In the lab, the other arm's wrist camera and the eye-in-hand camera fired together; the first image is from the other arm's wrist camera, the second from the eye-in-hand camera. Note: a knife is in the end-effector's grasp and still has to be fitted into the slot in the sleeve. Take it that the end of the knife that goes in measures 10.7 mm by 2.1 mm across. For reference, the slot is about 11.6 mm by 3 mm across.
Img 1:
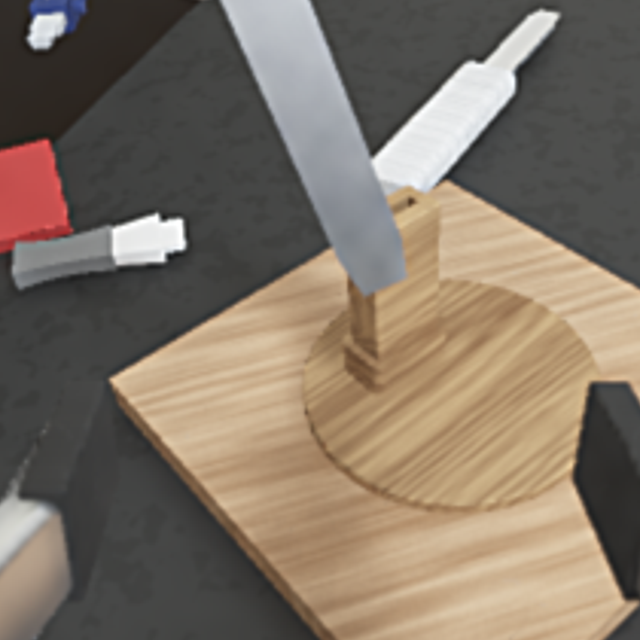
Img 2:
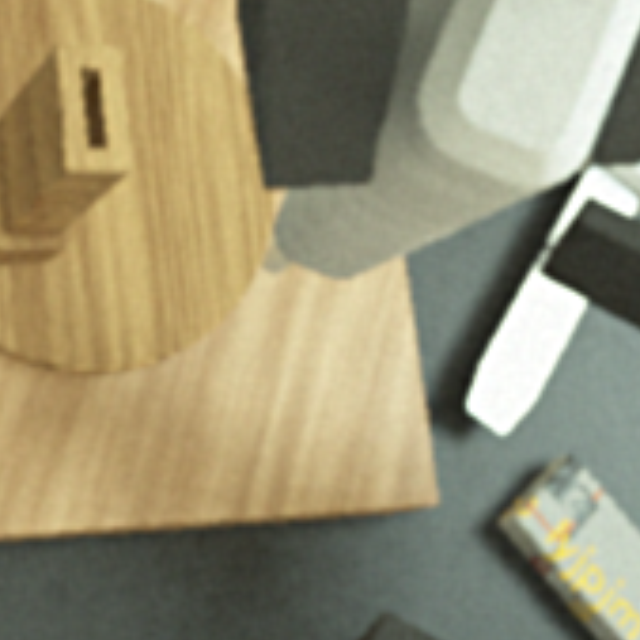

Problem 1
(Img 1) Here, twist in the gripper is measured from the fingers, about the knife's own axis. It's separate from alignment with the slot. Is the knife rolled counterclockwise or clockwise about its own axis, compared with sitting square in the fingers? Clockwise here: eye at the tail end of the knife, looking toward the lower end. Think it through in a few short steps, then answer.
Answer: Across its lower end, its midline runs from x=364, y=294 to x=406, y=276
Square in the fingers, that would run from x=368, y=299 to x=401, y=272
So it's rolled about 27° clockwise
Final answer: clockwise
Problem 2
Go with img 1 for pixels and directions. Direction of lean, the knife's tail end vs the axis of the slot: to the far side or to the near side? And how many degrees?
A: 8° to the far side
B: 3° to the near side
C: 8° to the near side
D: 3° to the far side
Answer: A
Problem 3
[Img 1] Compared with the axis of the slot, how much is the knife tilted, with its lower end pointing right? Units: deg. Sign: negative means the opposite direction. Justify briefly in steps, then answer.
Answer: Lower end at x=385, y=285
30 mm back along its center line: x=318, y=127
If it were straight, that would be at x=379, y=128
The difference has a component of 62.3 px left
At about 6.97 px/mm, that's 62.3 / 6.97 = 8.9 mm
Its tail end leans asin(8.9 / 30) = 17° that way, so its lower end points right
Final answer: +17
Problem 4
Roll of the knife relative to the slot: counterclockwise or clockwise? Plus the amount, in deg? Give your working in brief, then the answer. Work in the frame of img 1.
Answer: Across its lower end, its midline runs from x=364, y=294 to x=406, y=276
Matched to the slot, that would run from x=368, y=299 to x=401, y=272
So it's rolled about 27° clockwise
Final answer: 27° clockwise
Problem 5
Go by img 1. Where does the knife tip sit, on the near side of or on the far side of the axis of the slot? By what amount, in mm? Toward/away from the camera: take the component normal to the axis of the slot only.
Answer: 29.4 mm to the near side
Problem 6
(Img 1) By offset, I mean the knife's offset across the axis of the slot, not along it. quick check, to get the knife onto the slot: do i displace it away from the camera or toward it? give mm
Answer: away from the camera, 29.4 mm
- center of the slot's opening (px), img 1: x=391, y=211
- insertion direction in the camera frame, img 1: [0.09, 0.72, 0.69]
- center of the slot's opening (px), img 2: x=93, y=107
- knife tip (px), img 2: x=276, y=240
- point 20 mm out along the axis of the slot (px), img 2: x=143, y=55
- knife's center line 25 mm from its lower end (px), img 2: x=303, y=218
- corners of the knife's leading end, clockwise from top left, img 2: x=283, y=212, x=290, y=215, x=268, y=268, x=261, y=265
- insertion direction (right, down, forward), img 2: [-0.30, 0.26, 0.92]
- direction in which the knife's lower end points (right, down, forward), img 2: [-0.02, 0.10, 0.99]
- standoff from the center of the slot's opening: 7.2 mm
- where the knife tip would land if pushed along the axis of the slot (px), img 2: x=254, y=254
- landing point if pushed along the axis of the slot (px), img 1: x=386, y=316
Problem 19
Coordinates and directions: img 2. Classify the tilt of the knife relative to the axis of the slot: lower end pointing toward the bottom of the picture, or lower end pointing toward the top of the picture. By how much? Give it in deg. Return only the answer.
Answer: 10° up
